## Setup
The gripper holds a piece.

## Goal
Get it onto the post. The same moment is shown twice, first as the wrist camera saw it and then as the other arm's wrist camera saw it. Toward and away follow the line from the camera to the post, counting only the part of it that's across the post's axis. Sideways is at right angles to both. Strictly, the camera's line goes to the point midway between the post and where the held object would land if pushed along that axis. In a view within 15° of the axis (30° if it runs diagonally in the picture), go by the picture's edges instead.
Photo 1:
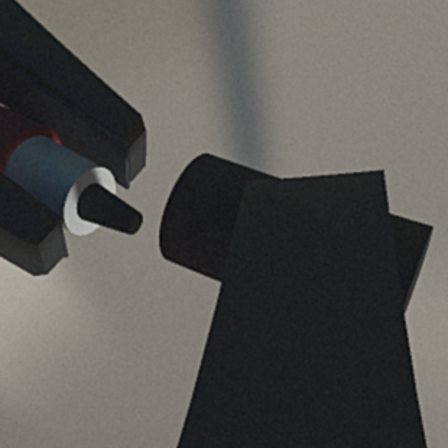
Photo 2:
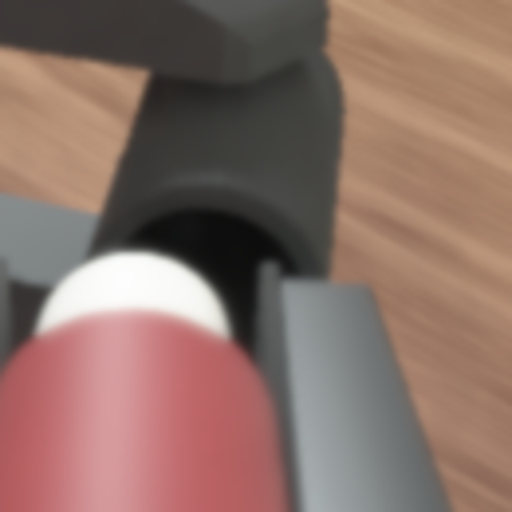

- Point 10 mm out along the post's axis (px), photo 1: [191, 250]
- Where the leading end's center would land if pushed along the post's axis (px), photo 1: [149, 190]
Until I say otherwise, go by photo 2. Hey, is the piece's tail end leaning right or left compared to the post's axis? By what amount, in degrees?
Right, 7 deg
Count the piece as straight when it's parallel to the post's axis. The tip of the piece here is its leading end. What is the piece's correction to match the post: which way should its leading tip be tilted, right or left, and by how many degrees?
Right, 7 degrees
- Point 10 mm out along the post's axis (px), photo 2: [136, 240]
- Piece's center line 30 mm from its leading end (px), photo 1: [399, 281]
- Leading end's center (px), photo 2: [205, 297]
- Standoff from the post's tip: 6.7 mm
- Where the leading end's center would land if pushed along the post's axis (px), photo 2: [207, 335]
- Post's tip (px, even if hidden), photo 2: [134, 293]
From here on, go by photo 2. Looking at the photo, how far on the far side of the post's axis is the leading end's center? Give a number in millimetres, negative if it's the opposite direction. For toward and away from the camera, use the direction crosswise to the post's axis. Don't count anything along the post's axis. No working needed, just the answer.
+2.8
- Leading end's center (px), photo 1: [187, 206]
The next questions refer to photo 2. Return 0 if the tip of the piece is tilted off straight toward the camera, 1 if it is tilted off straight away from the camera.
1
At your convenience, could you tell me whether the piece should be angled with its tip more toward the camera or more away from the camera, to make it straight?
Toward
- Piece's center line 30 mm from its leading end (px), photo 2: [241, 115]
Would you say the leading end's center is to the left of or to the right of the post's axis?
Right
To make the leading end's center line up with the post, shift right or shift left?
Left
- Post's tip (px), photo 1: [134, 223]
